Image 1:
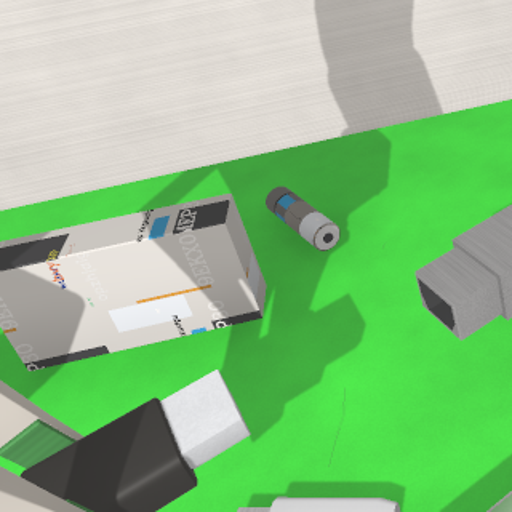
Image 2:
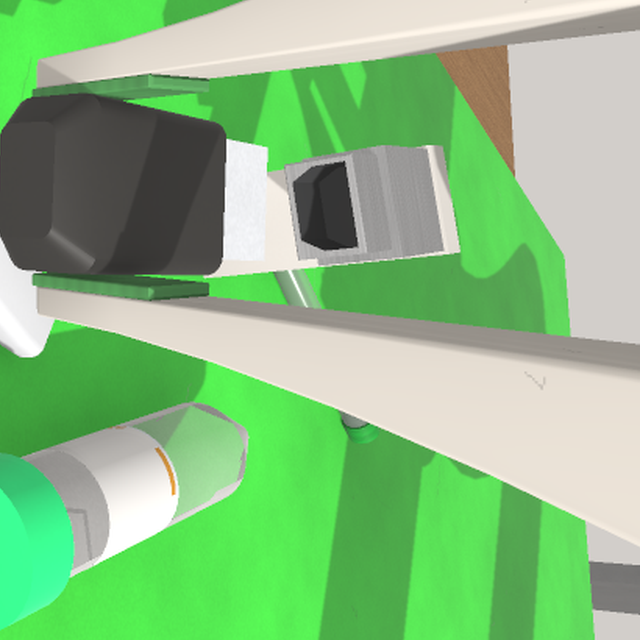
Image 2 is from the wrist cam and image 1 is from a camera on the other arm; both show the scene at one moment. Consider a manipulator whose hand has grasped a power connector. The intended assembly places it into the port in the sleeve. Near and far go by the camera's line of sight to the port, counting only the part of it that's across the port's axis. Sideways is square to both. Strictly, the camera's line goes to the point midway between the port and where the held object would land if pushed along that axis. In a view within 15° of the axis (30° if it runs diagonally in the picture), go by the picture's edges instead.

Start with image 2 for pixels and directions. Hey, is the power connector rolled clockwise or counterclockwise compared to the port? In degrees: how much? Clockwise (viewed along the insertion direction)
clockwise, 9°
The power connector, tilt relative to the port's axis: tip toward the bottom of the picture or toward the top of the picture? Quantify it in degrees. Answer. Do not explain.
down, 4°
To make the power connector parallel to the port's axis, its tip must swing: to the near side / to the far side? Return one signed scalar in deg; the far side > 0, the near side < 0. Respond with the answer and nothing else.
3
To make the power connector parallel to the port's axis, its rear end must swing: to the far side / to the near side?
near side
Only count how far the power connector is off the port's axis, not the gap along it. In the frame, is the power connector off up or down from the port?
up
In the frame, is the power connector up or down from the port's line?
It's up from the line in the frame.
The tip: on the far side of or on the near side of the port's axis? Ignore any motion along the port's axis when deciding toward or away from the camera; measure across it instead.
near side
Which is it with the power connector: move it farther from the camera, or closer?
Move it farther from the camera, 8.7 mm.
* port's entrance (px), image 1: x=437, y=306
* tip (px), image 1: x=236, y=405
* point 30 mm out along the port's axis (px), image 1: x=355, y=358
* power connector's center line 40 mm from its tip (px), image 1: x=82, y=496
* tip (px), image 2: x=233, y=203
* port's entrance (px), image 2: x=323, y=207
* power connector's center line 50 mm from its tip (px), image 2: x=49, y=182
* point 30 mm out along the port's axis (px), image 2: x=267, y=209
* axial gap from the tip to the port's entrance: 64.5 mm
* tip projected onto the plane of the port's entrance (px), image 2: x=364, y=200
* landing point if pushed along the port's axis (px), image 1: x=431, y=284
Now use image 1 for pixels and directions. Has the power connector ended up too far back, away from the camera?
No
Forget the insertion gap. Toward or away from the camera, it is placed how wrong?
Too much toward the camera
